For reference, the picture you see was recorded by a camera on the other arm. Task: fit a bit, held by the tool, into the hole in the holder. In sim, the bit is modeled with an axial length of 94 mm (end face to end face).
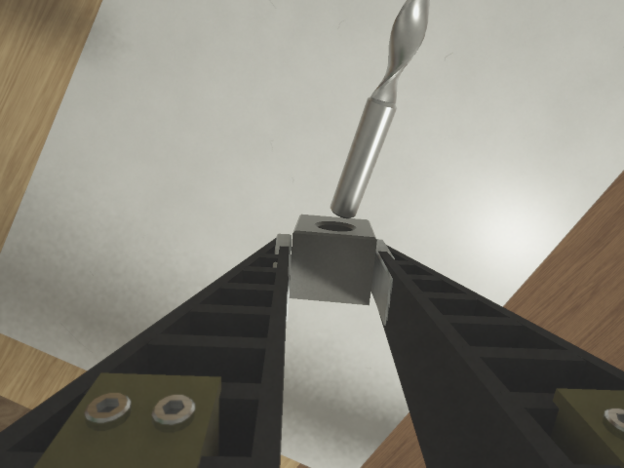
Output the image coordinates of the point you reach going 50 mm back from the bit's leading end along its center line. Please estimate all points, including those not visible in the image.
x=392, y=75
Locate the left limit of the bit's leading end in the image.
x=331, y=209
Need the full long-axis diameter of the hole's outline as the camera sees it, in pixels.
36 px
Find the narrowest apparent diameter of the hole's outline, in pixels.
8 px
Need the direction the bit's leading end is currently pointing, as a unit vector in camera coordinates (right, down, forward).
[-0.28, 0.84, 0.46]
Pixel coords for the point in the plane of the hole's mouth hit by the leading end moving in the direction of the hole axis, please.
x=341, y=223
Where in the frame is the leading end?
x=342, y=213
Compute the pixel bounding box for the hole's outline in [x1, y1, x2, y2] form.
[317, 221, 353, 230]
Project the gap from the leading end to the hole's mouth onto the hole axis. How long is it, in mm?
4.2 mm
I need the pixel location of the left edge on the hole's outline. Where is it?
x=317, y=224
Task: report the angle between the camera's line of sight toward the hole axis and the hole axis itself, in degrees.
77°
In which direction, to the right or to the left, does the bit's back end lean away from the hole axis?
Right
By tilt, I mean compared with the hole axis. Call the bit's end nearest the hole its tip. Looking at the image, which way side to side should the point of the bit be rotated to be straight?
Right
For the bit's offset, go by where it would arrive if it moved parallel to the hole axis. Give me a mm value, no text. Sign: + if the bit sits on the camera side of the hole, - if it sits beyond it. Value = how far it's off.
-4.3
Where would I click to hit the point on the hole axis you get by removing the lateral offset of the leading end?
x=336, y=214
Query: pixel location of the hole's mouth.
x=335, y=226
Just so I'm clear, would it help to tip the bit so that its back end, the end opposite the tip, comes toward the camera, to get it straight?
No
